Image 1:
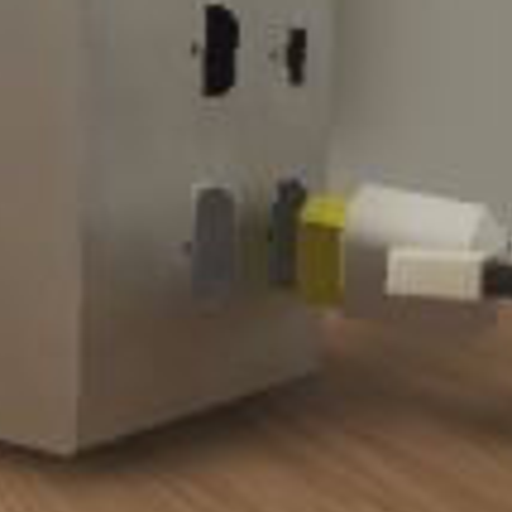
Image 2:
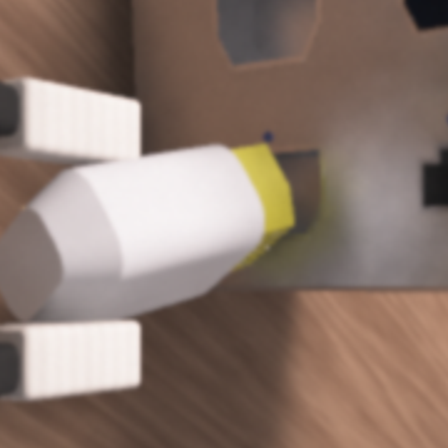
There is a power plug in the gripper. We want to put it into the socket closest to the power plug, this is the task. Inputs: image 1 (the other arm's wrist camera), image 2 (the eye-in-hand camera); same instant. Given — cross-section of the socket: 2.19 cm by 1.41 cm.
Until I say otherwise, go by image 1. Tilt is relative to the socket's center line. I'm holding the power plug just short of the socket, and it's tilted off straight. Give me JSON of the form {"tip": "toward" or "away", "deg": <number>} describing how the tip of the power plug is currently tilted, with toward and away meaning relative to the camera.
{"tip": "toward", "deg": 12}
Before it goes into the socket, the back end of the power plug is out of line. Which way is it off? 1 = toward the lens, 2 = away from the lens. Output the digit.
2
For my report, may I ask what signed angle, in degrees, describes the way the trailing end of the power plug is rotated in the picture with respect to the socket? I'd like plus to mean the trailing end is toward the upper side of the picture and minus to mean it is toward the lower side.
-6°
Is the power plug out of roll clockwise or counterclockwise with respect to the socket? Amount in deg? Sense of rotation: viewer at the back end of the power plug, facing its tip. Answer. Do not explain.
28° counterclockwise
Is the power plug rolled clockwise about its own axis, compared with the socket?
no
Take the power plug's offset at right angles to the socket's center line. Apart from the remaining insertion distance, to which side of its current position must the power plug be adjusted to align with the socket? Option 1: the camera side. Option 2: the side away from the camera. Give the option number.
1
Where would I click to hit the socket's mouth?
(291, 231)
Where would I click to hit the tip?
(307, 241)
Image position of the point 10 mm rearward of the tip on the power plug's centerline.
(352, 250)
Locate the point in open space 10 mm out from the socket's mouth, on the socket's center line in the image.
(333, 235)
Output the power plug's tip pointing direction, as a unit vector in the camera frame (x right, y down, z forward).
[-0.89, -0.16, 0.44]
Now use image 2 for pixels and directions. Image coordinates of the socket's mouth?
(270, 194)
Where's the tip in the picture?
(252, 211)
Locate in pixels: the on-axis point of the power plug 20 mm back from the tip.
(157, 234)
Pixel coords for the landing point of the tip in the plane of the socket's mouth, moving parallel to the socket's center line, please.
(261, 211)
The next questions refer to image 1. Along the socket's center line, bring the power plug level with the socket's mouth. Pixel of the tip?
(297, 240)
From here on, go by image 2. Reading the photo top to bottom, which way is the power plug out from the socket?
Toward the bottom
